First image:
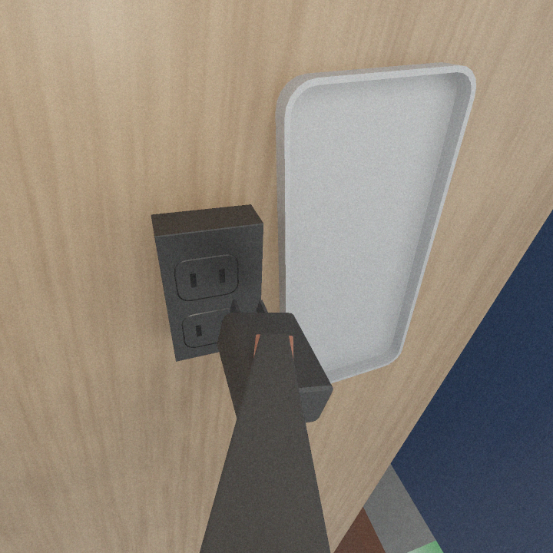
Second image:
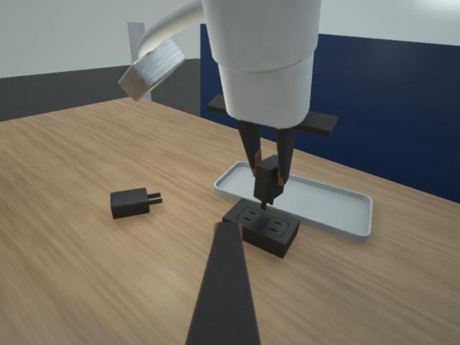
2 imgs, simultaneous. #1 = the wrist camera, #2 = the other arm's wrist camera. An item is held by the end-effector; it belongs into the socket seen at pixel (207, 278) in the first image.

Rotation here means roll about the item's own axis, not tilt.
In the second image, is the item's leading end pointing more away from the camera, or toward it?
Away
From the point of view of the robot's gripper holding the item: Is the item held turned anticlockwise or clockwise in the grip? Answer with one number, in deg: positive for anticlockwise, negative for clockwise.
-14
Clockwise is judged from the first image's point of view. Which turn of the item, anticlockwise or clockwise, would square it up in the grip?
Anticlockwise
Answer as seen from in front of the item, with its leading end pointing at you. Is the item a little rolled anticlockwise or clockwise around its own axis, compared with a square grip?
Anticlockwise
